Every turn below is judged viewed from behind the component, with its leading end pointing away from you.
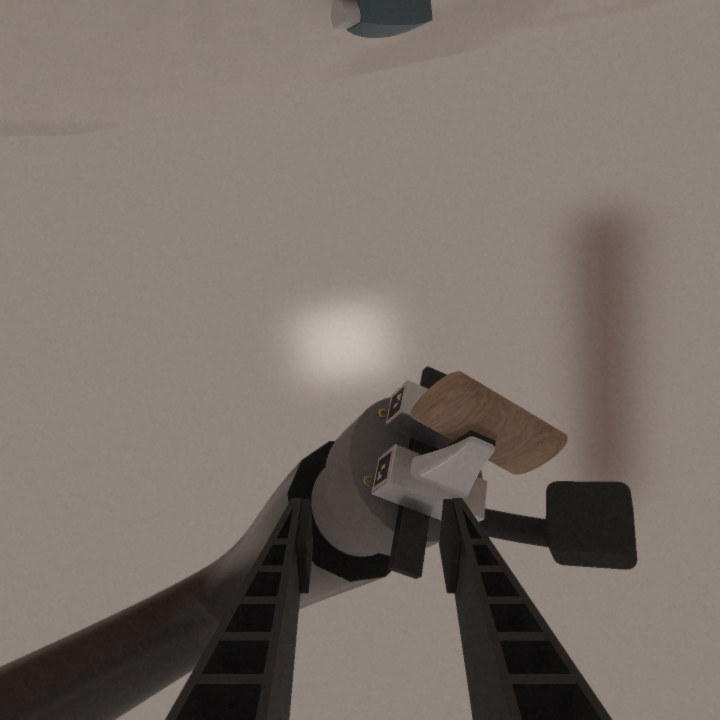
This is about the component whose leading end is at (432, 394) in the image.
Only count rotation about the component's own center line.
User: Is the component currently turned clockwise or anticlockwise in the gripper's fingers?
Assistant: clockwise
